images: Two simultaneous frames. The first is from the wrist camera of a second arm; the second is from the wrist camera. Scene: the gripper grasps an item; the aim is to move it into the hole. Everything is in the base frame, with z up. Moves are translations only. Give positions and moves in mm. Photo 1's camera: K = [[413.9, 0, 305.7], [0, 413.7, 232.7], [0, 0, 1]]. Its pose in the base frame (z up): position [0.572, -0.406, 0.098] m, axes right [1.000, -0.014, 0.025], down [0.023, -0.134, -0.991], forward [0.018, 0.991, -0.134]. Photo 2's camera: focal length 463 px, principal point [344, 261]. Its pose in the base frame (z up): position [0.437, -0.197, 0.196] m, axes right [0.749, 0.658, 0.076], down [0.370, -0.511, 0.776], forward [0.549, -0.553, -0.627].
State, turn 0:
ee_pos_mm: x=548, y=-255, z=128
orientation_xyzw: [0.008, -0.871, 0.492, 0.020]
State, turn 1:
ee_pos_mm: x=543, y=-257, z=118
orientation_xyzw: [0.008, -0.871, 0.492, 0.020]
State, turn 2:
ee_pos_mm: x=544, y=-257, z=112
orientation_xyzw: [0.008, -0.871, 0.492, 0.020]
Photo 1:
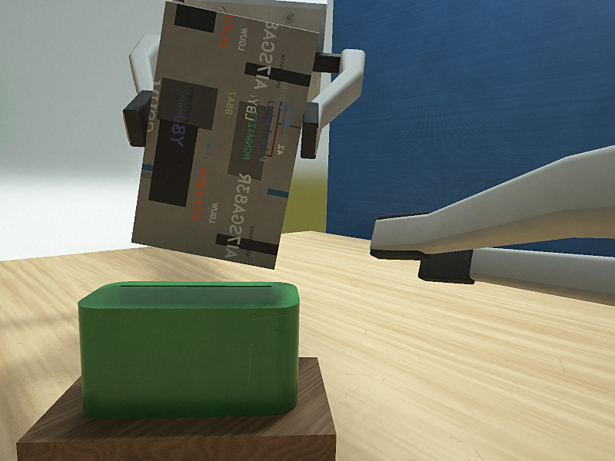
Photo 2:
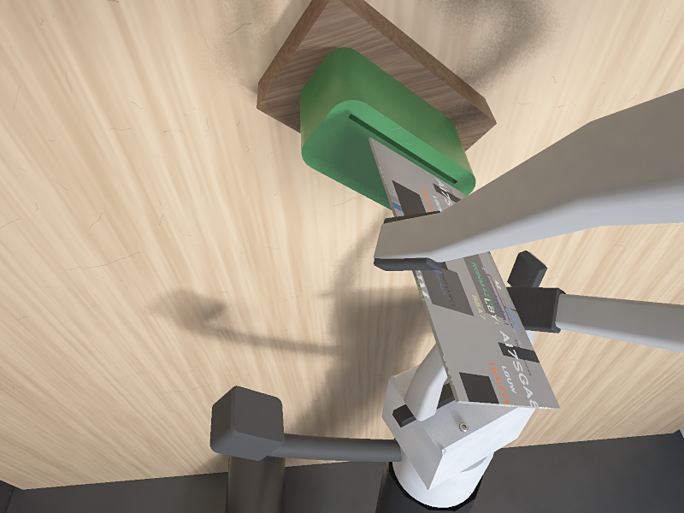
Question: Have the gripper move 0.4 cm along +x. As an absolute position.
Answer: x=548, y=-257, z=112
